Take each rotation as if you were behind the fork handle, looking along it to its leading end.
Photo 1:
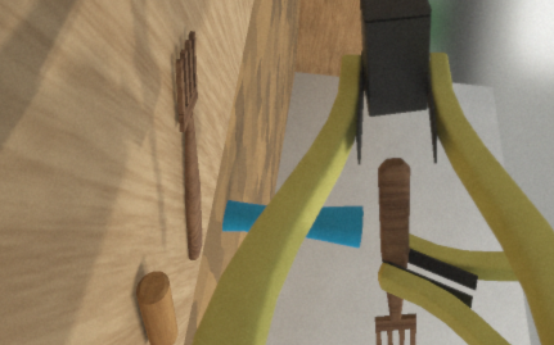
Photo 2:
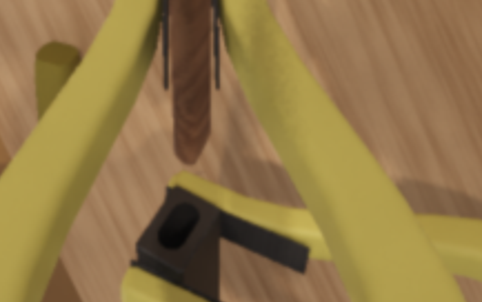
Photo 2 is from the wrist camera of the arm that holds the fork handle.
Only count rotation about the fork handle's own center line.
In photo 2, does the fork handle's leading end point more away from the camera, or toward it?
Away

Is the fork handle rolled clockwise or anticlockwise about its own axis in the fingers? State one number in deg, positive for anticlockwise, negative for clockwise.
-27

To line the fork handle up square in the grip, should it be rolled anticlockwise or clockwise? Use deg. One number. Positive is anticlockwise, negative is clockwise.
+27
